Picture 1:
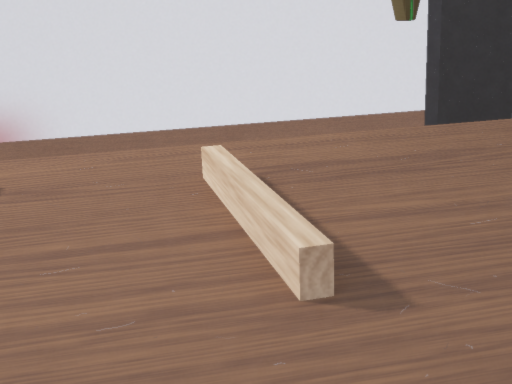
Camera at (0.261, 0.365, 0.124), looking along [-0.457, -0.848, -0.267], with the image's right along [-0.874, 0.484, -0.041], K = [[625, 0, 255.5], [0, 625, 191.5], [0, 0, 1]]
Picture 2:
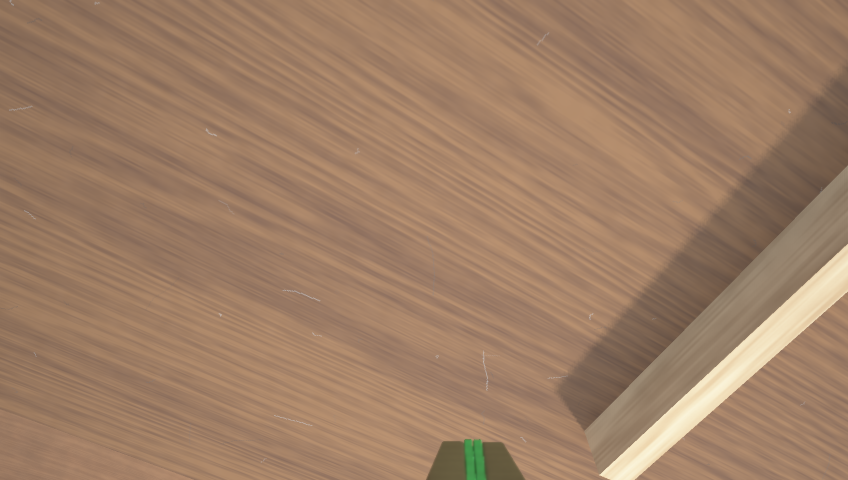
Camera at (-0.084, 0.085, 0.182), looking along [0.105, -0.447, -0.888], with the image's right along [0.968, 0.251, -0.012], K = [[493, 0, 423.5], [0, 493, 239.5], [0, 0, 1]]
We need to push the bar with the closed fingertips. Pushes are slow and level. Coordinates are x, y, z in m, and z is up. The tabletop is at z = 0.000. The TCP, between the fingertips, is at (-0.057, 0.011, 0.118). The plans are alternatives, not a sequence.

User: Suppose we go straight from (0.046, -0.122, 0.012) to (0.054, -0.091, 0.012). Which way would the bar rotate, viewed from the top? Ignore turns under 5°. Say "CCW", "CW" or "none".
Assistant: none

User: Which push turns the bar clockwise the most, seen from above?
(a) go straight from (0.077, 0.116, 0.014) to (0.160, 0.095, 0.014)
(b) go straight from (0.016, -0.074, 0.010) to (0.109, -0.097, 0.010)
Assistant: (a)

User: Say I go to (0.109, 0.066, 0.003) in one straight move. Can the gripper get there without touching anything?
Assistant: No
